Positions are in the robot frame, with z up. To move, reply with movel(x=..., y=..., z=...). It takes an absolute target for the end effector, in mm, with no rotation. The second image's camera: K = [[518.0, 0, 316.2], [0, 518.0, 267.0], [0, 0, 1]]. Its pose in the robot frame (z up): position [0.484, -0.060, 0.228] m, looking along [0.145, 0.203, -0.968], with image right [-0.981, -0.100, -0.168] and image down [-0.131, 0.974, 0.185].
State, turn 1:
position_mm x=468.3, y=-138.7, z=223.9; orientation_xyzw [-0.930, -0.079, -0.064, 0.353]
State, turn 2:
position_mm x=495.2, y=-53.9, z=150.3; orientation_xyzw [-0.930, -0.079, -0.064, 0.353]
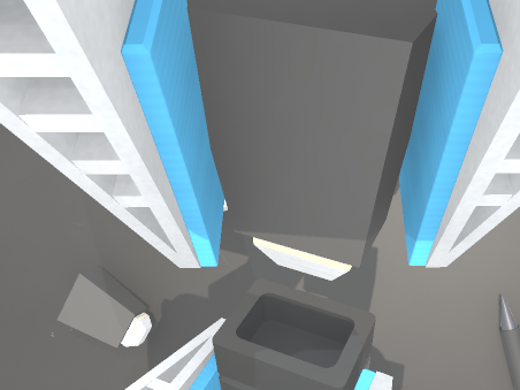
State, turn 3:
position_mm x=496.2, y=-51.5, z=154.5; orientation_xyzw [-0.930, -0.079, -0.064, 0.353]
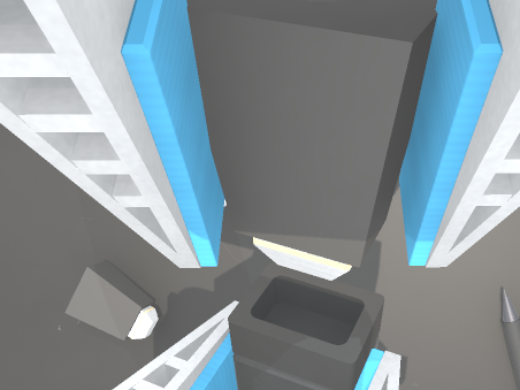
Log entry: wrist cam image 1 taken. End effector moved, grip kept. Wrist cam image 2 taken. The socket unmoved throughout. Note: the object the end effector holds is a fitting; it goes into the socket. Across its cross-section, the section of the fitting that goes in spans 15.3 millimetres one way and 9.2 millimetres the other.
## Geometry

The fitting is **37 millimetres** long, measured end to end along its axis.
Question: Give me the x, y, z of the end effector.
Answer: x=496.2, y=-51.5, z=154.5

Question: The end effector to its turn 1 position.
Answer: movel(x=468.3, y=-138.7, z=223.9)
